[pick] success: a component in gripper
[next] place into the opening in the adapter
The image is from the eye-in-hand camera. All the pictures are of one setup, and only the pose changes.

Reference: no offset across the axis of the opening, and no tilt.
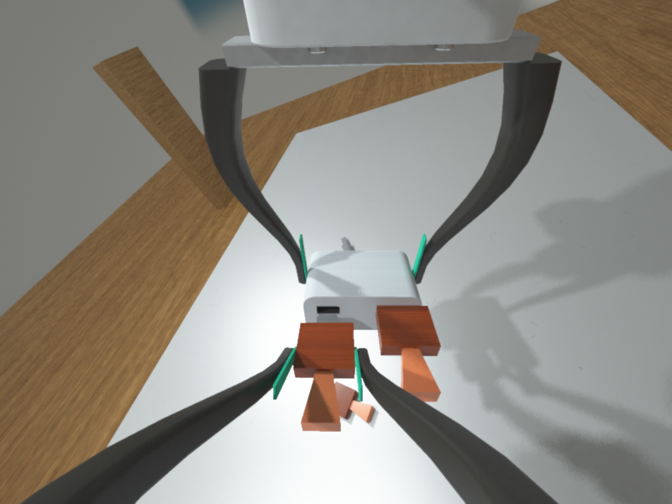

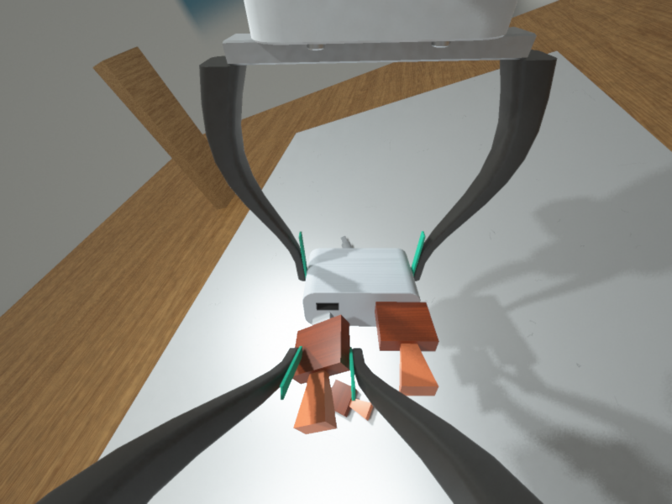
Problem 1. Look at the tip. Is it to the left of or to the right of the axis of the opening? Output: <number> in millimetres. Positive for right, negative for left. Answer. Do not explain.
-1.6
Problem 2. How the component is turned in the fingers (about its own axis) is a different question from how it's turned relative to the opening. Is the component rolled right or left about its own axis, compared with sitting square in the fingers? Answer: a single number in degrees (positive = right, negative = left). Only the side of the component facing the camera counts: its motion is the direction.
-31
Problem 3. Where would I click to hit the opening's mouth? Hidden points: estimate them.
(327, 306)
